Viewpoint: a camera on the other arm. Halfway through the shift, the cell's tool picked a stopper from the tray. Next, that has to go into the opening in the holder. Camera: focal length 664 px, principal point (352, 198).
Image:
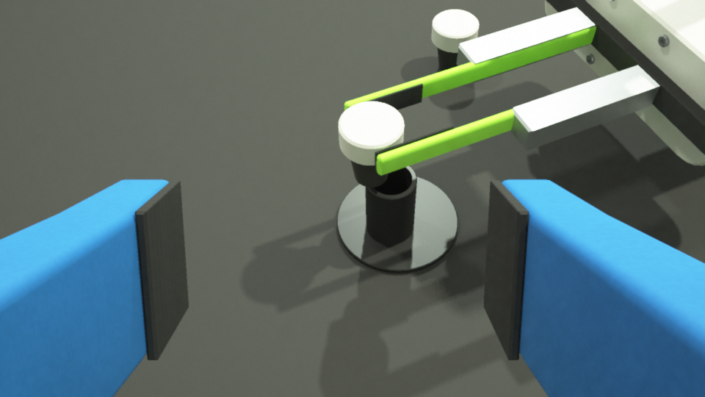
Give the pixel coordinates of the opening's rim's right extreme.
(412, 178)
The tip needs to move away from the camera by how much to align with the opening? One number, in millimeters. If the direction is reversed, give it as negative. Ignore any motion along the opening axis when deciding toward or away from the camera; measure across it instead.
+3.7
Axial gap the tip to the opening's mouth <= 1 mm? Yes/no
no
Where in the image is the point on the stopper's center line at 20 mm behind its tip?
(371, 142)
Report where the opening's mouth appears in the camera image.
(391, 178)
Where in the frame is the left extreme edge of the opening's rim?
(369, 178)
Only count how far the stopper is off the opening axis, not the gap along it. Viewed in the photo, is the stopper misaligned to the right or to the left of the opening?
Left
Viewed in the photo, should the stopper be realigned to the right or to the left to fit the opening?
Right
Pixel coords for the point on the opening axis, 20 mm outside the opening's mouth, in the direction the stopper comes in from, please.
(391, 147)
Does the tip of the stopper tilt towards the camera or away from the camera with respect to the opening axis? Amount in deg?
0.9 deg away
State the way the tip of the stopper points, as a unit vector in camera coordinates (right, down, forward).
[0.02, 0.61, 0.79]
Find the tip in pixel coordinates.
(371, 174)
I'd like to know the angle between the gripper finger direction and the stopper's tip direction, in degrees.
90.0
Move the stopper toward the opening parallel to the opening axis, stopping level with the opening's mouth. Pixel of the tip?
(371, 184)
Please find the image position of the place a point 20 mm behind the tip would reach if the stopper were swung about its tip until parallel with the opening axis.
(370, 142)
